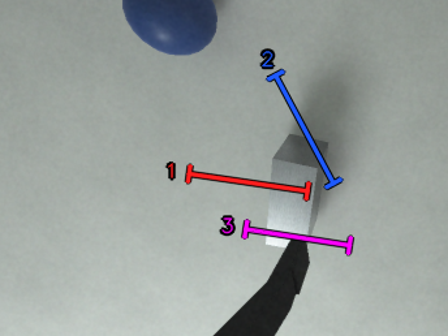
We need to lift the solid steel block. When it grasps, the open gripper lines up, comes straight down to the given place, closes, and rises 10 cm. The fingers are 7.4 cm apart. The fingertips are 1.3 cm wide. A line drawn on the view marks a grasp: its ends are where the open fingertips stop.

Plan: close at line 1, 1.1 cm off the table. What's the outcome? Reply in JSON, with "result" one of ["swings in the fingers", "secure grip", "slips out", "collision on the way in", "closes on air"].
{"result": "collision on the way in"}
